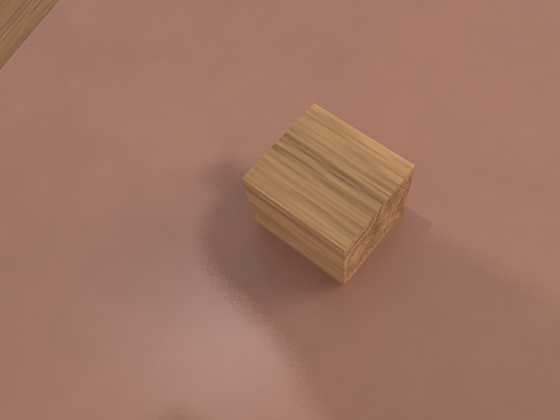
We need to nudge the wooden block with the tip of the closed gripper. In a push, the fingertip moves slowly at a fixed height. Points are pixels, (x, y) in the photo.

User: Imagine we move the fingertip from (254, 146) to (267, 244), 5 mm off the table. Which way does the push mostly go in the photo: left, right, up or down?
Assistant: down

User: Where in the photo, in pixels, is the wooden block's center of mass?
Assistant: (329, 195)

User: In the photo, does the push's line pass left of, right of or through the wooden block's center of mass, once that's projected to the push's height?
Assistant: Left of it

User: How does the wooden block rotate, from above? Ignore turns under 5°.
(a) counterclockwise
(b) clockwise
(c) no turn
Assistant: a
